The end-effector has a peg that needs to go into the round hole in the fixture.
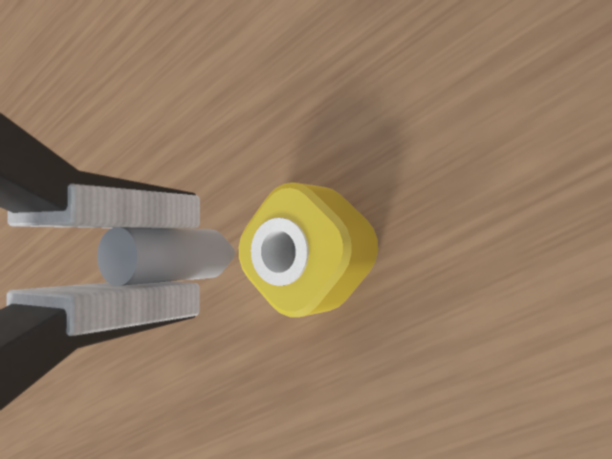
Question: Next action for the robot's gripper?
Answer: It's lined up and straight, so push it straight in.
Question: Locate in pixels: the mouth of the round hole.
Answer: (278, 251)
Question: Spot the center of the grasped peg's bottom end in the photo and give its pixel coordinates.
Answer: (228, 252)
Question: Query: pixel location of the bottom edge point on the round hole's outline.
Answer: (278, 273)
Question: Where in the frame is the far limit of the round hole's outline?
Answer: (260, 252)
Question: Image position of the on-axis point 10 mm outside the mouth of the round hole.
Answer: (257, 252)
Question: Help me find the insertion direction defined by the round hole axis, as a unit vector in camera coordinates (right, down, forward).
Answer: [0.53, 0.02, 0.85]
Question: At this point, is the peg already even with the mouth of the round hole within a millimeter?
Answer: No
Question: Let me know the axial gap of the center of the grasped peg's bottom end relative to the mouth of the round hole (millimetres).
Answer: 23 mm
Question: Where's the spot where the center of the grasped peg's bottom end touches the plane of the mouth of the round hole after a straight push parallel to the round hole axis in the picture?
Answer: (278, 251)
